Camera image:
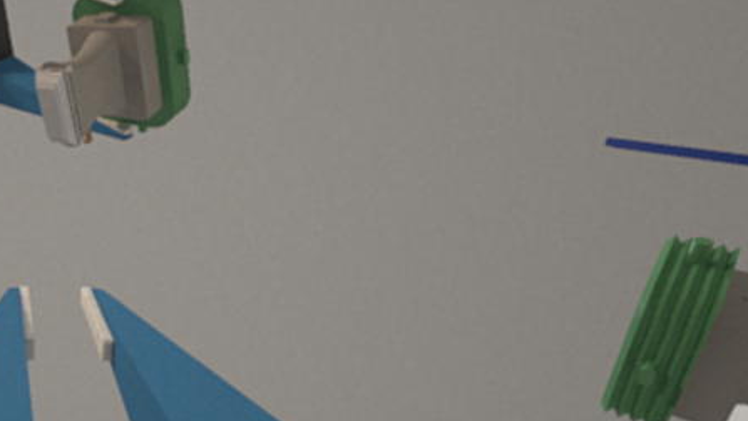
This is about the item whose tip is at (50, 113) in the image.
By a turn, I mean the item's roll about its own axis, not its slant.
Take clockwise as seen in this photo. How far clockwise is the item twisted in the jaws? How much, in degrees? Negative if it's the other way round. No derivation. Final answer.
-5.7
